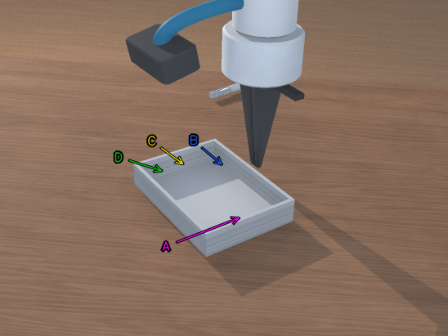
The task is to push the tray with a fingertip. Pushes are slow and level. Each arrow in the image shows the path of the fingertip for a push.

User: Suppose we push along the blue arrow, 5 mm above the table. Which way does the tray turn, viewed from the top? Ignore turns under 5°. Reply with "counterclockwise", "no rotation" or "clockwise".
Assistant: clockwise
